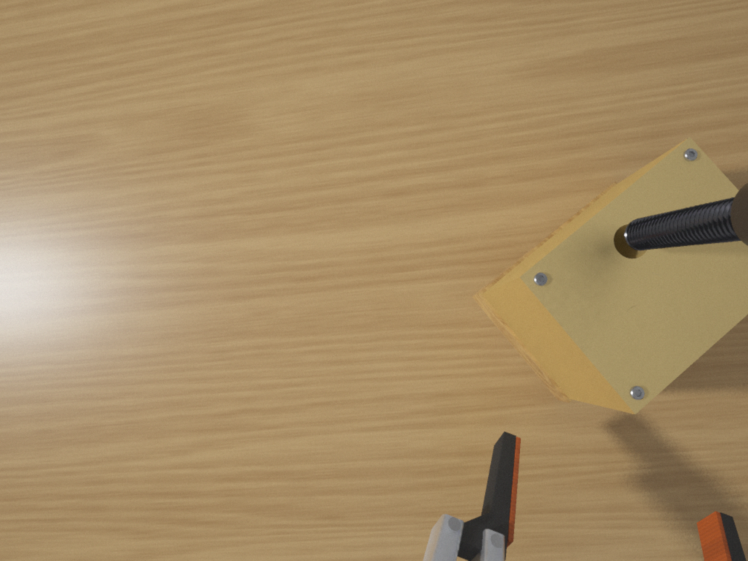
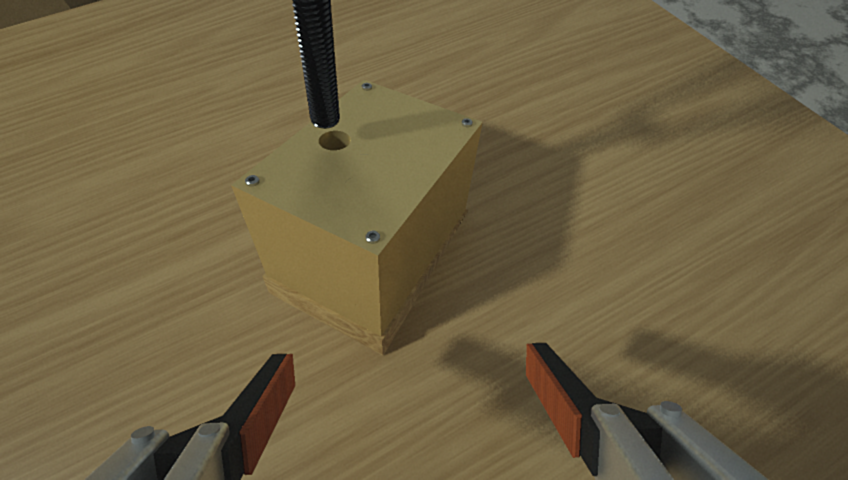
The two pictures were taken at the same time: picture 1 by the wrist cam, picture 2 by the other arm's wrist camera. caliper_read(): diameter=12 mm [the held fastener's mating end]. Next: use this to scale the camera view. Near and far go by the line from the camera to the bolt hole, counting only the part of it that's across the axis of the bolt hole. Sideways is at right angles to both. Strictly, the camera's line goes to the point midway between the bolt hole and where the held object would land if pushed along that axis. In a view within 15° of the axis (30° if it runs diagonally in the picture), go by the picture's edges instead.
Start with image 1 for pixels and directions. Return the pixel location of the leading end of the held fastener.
(639, 234)
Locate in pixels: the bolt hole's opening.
(631, 241)
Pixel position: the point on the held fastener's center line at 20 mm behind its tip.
(673, 229)
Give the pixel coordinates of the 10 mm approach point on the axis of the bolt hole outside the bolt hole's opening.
(645, 235)
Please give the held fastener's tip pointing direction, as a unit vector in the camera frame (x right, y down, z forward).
[-0.02, -0.01, 1.00]
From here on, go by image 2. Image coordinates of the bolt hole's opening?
(334, 140)
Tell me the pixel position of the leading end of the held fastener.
(325, 119)
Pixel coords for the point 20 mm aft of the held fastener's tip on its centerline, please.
(320, 76)
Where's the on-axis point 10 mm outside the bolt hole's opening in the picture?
(332, 120)
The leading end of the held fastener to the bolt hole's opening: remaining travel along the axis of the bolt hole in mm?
11 mm
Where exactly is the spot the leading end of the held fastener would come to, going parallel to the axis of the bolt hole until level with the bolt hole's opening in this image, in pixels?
(328, 141)
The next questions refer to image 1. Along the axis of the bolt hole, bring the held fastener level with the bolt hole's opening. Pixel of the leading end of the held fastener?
(624, 240)
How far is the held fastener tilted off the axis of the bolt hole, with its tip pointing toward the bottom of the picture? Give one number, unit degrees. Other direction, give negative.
-7
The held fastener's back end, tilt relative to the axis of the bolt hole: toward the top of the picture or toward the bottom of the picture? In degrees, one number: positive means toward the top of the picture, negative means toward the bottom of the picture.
-7
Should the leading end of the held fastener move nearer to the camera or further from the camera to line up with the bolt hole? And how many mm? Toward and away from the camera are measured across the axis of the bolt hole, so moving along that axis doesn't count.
2 mm further
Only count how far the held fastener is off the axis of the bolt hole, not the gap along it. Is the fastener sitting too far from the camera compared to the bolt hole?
No
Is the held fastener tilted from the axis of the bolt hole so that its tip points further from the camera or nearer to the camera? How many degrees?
3 degrees further
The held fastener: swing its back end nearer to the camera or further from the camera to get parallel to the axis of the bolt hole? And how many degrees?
3 degrees further
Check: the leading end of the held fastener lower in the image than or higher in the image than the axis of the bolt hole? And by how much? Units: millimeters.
1 mm higher
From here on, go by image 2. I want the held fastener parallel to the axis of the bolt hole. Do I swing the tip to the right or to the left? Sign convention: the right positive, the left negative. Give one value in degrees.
1
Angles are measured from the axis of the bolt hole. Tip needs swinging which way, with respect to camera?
Toward the camera.
